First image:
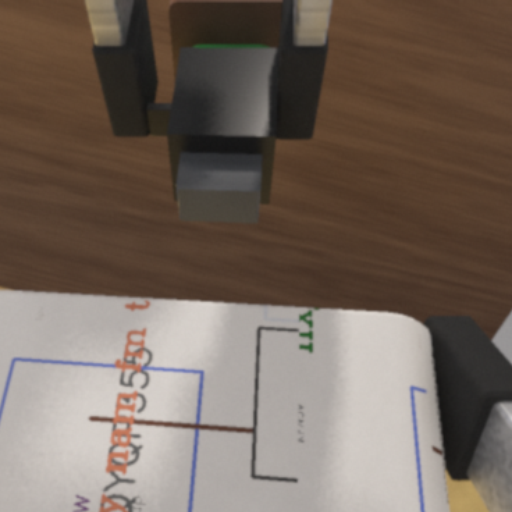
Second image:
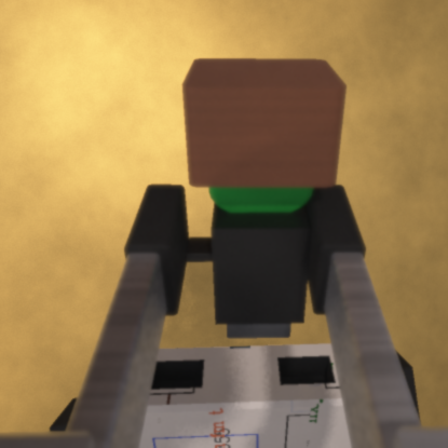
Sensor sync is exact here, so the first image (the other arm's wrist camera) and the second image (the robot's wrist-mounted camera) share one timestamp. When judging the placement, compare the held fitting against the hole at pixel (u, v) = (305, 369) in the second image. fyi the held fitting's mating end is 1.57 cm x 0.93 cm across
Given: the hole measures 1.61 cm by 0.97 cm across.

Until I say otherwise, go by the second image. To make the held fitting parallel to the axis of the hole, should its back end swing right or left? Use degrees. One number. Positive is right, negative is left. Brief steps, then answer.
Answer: Leading end at (258, 325)
50 mm back along its center line: (261, 142)
If it were straight, that would be at (261, 146)
The difference has a component of 1.3 px left
At about 4.94 px/mm, that's 1.3 / 4.94 = 0.3 mm
Its back end leans asin(0.3 / 50) = 0° that way
=> 0
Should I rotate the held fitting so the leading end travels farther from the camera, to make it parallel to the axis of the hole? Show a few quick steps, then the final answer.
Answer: If it were straight, the held fitting would be seen about 43° from end-on
It's seen about 45° from end-on
Its back end leans 45 - 43 = 2° farther from the camera, so its leading end points closer to the camera
=> yes
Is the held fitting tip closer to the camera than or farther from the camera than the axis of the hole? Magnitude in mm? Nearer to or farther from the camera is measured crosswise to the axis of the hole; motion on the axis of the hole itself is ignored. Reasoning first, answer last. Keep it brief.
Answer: The second image: leading end at (258, 325), hole at (305, 369)
The first image: leading end at (218, 206), hole at (290, 334)
Let g be the gap along the axis, d the offset away from the second image's camera, and s the offset to the right in the second image
s ≈ -13.8 mm
In the second image it looks 8.8 mm out along the axis: 0.62 g + 0.78 d + 0.06 s = 8.8
In the first image it looks 24.4 mm out along the axis: 0.89 g - 0.46 d + 0.02 s = 24.4
Solving: g = 24.2 mm, d = -6.9 mm
=> 6.9 mm closer
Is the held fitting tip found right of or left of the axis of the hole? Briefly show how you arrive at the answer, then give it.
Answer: Leading end at (258, 325), hole at (305, 369)
Gap along the axis ≈ 24.2 mm
Pushed straight in, it lands at (256, 385)
Its miss has a component of 47.8 px left
Scale that way ≈ 3.45 px/mm
Offset = 47.8 / 3.45 = 13.9 mm
=> left
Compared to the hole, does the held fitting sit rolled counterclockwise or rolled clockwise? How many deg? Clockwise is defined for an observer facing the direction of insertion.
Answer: 1° clockwise
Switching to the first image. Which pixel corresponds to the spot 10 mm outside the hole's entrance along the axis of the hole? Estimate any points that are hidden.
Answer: (291, 286)
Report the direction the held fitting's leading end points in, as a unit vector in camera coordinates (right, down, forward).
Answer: [-0.09, 0.87, -0.48]
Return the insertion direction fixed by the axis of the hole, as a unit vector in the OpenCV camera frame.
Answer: [-0.09, 0.89, -0.44]
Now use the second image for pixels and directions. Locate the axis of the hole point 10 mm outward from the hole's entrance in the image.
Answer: (308, 346)
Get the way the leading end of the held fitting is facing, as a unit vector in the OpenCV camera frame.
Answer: [-0.01, 0.88, 0.47]
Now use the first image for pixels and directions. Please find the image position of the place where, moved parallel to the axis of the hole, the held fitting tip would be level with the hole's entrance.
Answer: (208, 316)
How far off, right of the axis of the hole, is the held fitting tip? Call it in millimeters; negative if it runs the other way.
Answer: -14.5
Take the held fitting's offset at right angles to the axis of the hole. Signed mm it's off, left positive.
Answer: 14.5 mm
